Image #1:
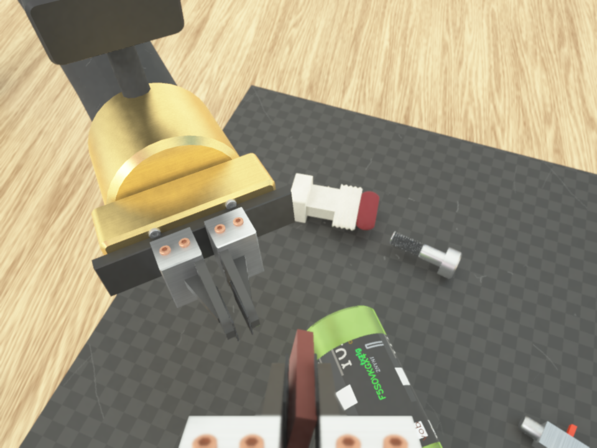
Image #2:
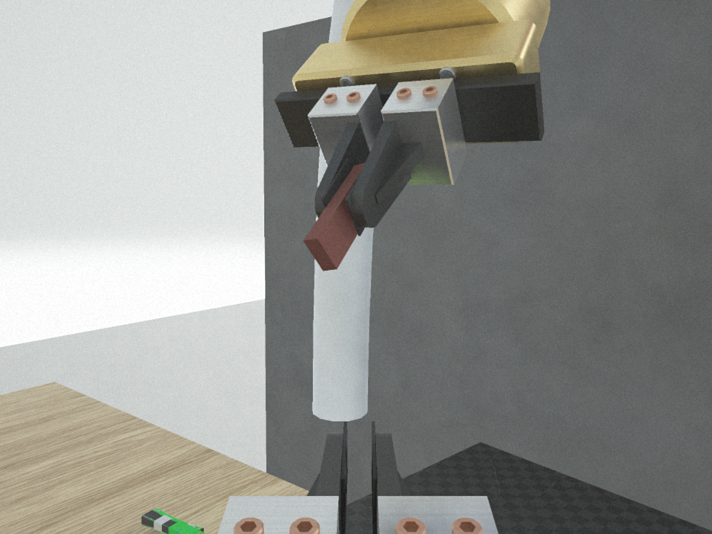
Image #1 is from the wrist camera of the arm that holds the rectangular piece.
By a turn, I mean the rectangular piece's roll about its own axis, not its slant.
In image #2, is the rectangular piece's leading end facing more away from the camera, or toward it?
Toward

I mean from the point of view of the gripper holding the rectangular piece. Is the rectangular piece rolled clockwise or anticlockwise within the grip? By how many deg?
Clockwise, 13°

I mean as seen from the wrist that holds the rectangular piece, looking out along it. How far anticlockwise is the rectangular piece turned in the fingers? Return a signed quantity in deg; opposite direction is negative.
-13
